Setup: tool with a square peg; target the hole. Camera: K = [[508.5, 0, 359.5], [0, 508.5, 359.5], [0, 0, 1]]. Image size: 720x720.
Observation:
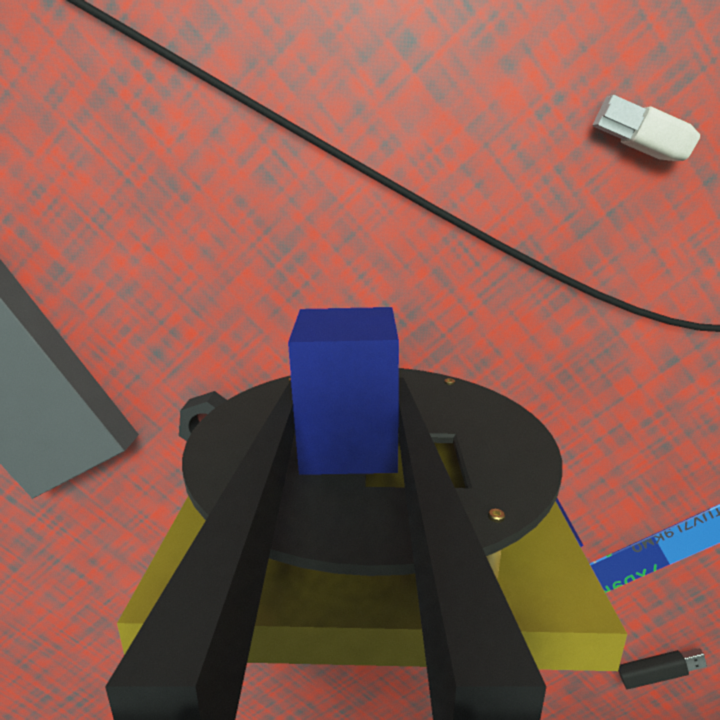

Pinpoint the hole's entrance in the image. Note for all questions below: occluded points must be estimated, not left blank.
(413, 457)
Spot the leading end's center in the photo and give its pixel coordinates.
(349, 446)
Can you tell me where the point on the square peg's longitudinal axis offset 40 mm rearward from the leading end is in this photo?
(345, 342)
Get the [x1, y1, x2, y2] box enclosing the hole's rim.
[365, 434, 468, 486]
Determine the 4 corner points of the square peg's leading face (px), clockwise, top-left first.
(308, 424), (392, 422), (397, 472), (299, 474)
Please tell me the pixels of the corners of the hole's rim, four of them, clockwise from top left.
(366, 434), (453, 435), (468, 486), (365, 484)
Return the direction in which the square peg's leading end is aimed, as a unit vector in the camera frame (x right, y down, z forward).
[0.02, 0.92, 0.39]
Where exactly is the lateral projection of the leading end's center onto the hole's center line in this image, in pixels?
(413, 455)
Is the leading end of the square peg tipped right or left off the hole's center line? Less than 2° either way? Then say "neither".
neither
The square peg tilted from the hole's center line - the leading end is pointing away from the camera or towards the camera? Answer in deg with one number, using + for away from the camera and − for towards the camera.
2
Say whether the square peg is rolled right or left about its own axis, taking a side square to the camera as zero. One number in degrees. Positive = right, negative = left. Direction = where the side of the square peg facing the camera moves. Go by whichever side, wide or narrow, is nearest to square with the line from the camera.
-2
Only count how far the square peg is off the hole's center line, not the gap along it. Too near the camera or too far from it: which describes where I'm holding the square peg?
Too far from it.
